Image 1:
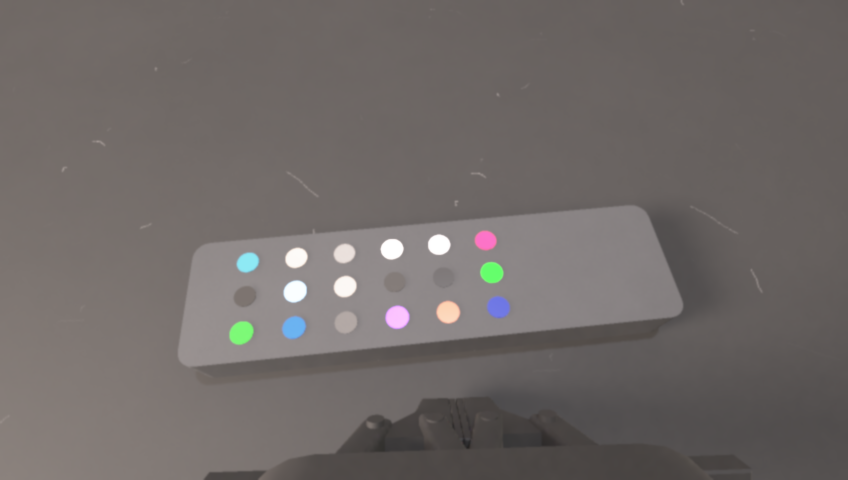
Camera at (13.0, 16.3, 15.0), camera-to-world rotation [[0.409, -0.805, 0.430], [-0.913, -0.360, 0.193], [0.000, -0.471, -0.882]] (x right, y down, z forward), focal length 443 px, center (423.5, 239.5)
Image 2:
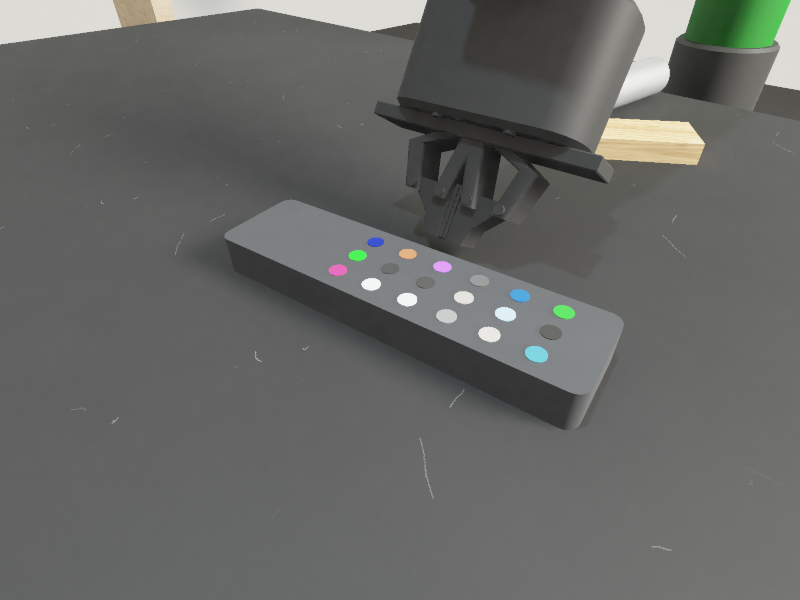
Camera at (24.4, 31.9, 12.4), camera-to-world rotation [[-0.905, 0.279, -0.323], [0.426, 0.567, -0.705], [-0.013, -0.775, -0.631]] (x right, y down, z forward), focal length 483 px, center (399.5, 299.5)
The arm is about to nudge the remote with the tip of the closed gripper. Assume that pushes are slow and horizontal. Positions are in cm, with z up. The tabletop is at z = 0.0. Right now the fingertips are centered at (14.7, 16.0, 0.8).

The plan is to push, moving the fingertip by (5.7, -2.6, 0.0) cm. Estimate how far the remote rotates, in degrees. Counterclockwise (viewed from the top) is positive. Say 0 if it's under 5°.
13
